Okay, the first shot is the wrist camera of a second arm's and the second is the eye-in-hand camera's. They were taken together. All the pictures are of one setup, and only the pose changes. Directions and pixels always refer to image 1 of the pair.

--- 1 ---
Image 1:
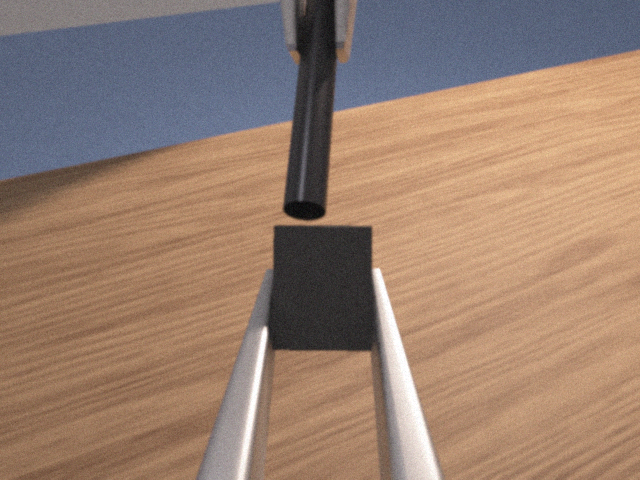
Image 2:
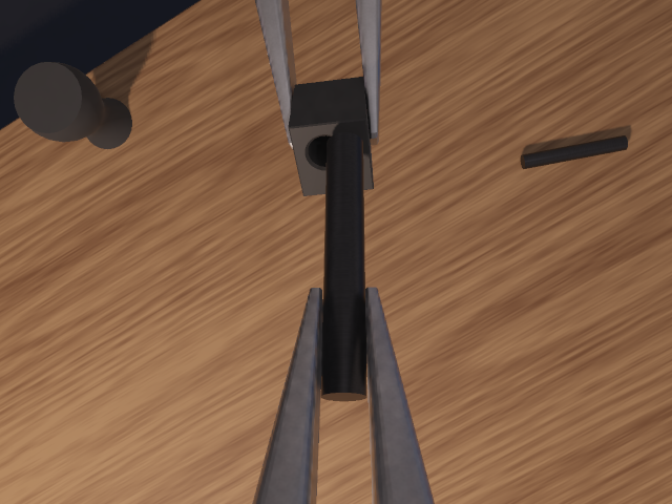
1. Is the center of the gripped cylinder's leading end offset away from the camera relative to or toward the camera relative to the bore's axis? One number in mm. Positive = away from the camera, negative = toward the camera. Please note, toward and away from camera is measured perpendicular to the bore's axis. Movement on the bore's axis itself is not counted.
-5
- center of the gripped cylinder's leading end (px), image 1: [304, 211]
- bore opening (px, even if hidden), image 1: [331, 228]

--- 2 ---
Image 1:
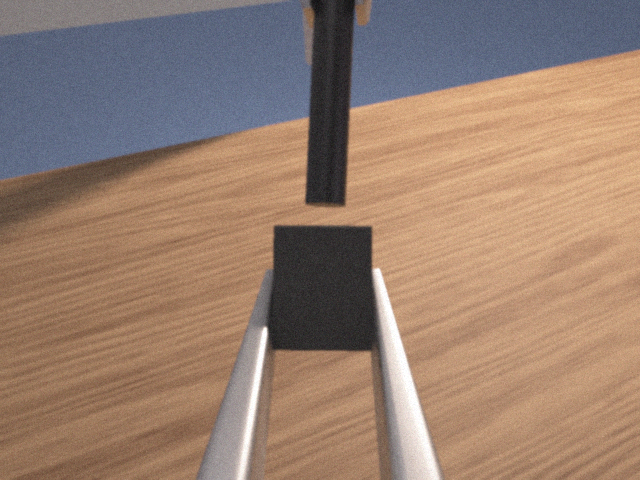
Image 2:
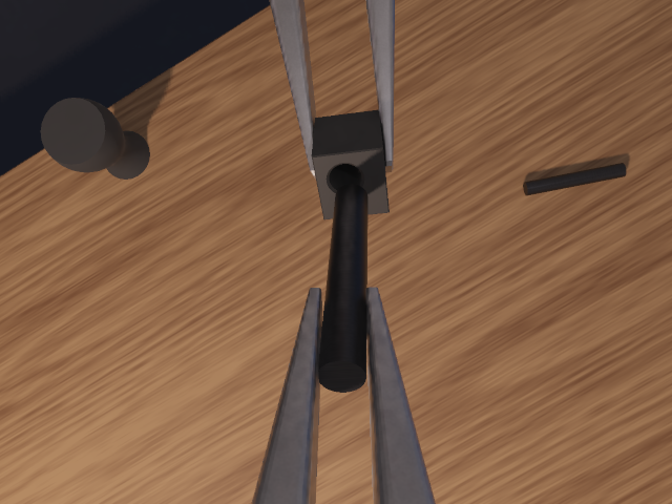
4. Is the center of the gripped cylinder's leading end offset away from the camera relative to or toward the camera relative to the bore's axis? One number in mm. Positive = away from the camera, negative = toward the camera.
4
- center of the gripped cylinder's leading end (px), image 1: [325, 205]
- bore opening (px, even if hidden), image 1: [331, 228]

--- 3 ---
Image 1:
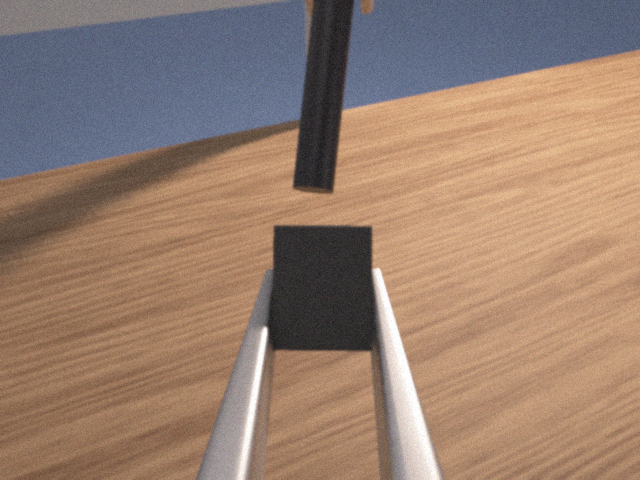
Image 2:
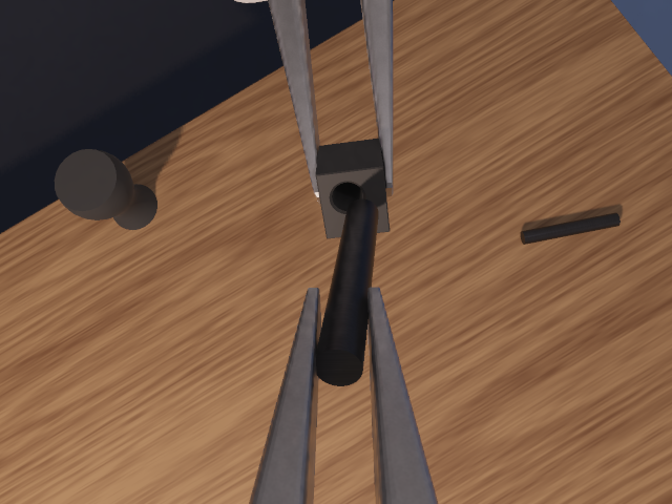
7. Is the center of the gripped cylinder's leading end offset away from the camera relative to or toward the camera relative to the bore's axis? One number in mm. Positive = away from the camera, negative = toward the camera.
2
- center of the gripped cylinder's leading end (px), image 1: [313, 190]
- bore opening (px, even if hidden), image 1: [331, 228]
